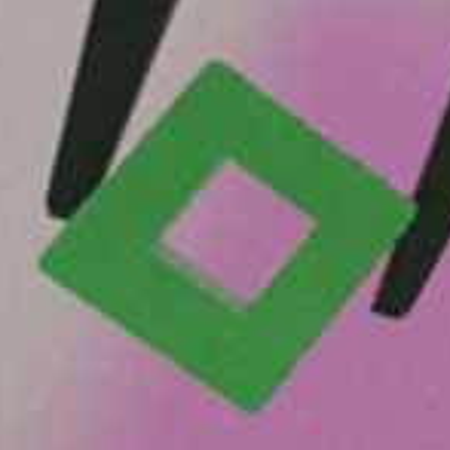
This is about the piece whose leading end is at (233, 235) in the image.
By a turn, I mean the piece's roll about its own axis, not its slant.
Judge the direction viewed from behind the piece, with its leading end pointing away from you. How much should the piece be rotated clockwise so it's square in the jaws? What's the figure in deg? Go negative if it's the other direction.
18

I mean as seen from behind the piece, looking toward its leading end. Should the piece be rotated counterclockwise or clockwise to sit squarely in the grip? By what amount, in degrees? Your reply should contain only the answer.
clockwise, 18°

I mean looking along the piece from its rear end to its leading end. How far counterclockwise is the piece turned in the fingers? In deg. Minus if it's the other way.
18

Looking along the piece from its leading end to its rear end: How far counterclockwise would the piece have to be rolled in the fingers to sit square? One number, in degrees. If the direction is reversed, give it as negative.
18
